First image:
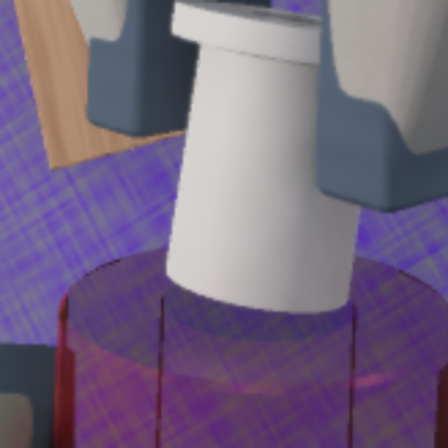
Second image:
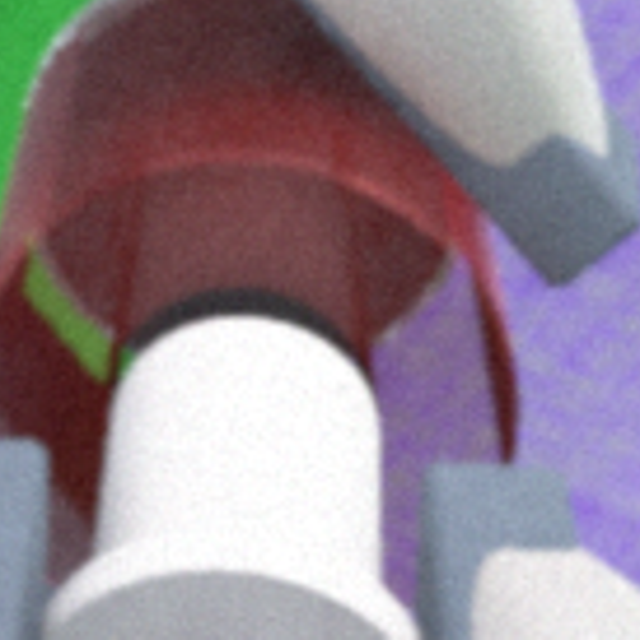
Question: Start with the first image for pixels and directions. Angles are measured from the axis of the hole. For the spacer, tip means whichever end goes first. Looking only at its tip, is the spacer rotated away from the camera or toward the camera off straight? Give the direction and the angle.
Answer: Toward the camera, 5°
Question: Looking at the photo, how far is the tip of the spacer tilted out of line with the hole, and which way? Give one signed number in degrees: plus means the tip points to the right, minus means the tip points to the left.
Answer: -7°
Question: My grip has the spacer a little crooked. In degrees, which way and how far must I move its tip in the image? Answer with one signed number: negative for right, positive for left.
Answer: -7°
